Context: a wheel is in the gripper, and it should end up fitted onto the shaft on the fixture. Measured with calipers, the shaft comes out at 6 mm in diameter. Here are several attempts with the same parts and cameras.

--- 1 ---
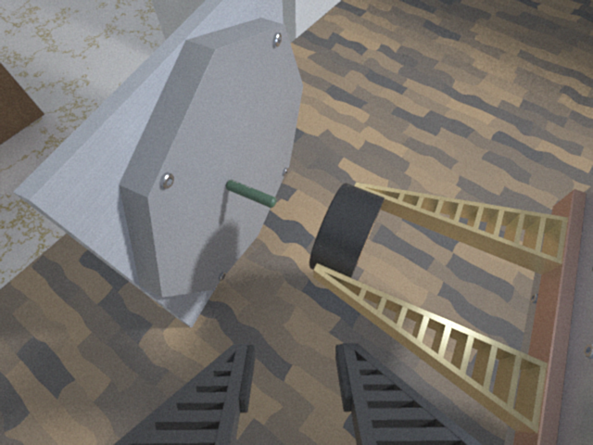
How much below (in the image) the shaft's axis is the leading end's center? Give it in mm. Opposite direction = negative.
+0.1
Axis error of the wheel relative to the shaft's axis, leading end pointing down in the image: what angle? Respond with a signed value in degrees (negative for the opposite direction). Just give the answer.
0
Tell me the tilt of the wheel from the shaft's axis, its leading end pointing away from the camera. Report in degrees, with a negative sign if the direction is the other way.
0
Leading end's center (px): (327, 225)
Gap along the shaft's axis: 28.5 mm

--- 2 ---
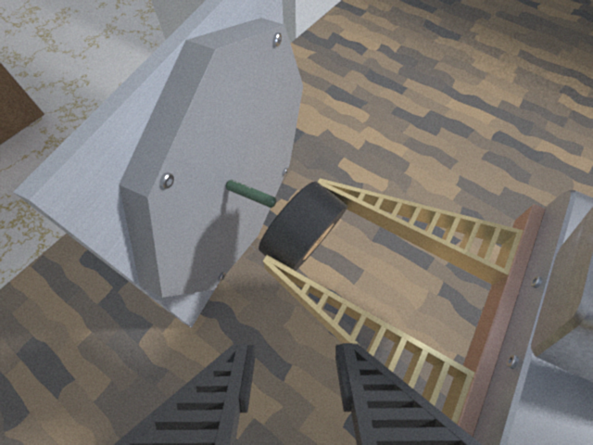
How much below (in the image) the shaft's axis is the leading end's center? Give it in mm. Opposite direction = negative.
+3.3
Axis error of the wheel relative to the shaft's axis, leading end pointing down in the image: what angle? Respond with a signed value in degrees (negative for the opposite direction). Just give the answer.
-17
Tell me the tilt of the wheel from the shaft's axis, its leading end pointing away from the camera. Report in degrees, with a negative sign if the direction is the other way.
-3
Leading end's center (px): (287, 215)
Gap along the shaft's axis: 8.4 mm

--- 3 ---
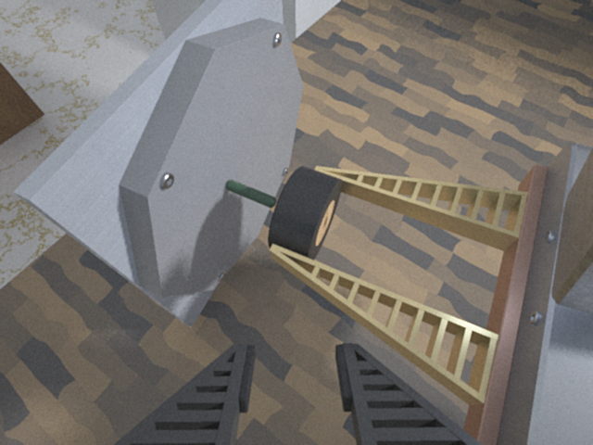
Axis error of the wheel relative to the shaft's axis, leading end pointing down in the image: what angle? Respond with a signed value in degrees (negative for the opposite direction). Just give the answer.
+2
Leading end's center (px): (287, 208)
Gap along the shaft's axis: 7.4 mm

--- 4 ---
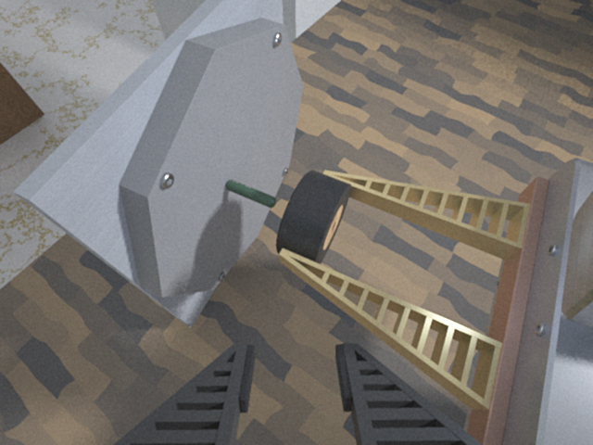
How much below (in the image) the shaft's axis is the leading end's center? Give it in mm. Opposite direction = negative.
0.0
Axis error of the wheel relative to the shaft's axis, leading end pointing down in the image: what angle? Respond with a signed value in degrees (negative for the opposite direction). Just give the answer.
0
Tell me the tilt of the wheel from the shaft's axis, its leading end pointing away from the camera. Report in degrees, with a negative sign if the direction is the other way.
0
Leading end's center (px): (295, 212)
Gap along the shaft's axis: 11.6 mm

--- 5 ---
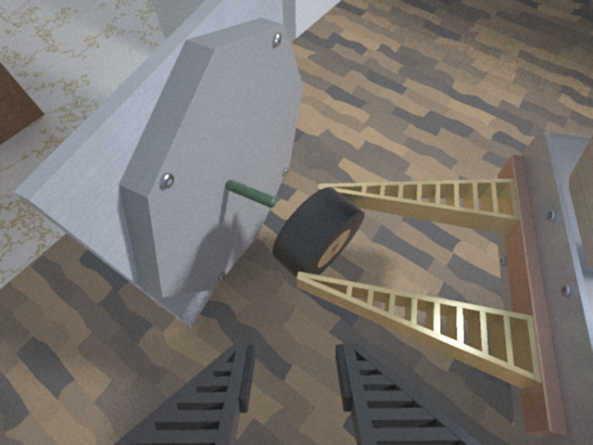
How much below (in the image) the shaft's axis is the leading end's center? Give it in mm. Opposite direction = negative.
+3.4
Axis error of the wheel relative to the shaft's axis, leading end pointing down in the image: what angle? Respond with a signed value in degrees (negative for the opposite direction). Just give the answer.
-17
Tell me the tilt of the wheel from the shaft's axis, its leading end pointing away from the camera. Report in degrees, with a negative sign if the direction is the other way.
+7
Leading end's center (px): (303, 222)
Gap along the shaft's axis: 17.1 mm

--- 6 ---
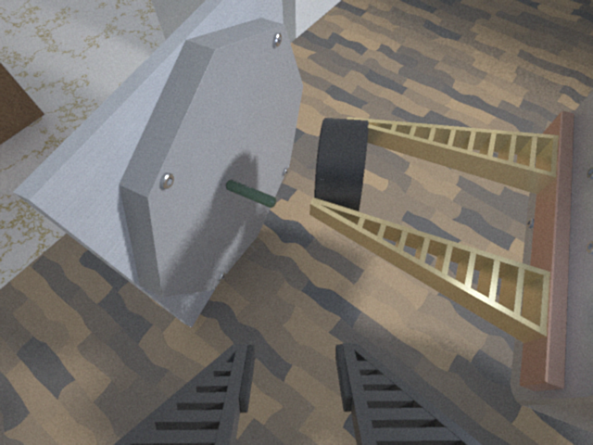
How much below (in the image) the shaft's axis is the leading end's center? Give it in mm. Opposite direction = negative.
-24.7
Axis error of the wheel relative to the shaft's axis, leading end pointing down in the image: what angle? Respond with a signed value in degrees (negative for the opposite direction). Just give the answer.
+16
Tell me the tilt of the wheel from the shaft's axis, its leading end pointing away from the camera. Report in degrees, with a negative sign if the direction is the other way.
-6
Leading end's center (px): (319, 166)
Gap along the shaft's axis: 15.1 mm
